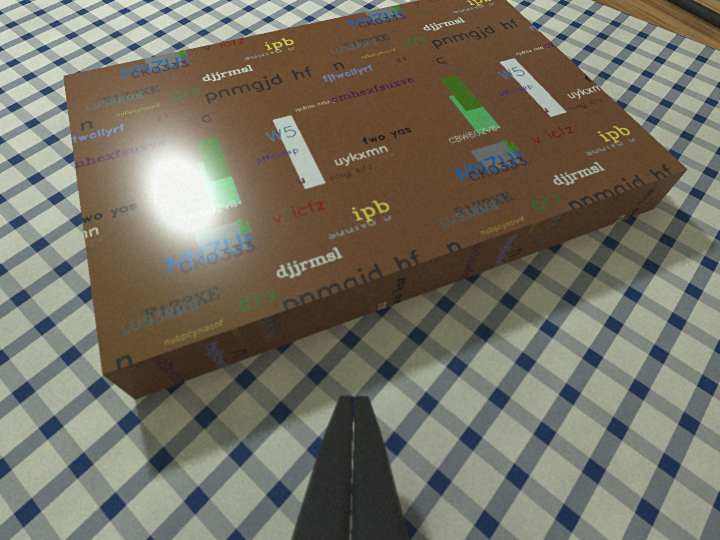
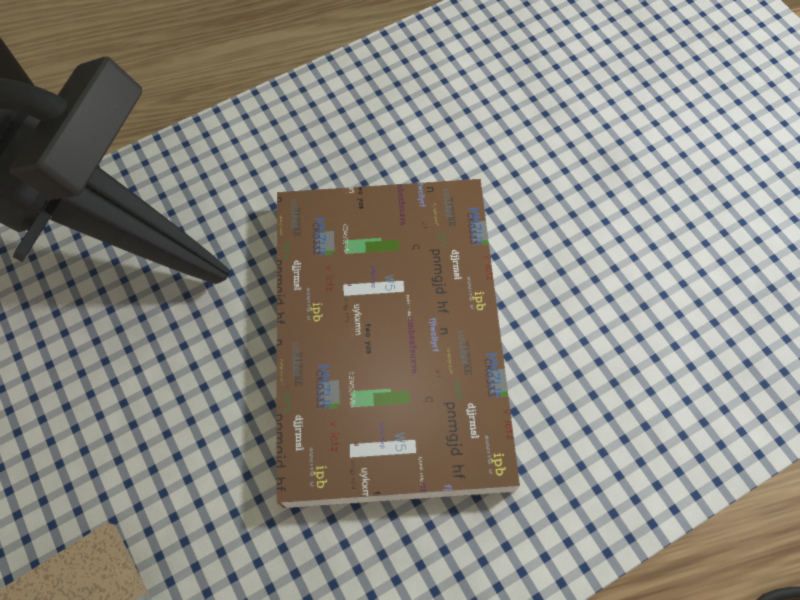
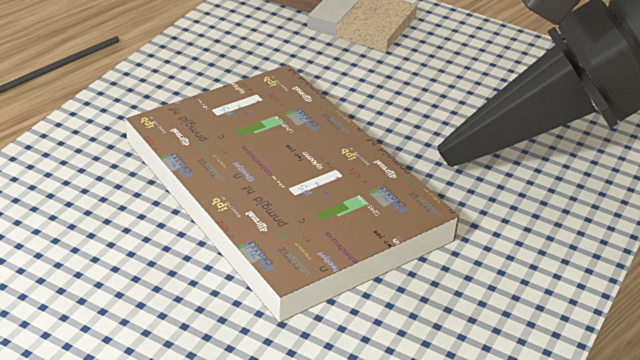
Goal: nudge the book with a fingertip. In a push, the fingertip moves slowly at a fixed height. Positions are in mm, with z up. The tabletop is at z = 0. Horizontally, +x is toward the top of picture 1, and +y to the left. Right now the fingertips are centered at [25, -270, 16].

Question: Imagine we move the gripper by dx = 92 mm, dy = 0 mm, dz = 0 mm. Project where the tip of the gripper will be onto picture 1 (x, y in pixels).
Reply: [354, 165]

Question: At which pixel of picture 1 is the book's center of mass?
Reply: [356, 141]

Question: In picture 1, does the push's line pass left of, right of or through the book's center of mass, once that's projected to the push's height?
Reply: Through it

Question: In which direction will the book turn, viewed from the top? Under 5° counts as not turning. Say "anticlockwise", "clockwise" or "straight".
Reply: straight
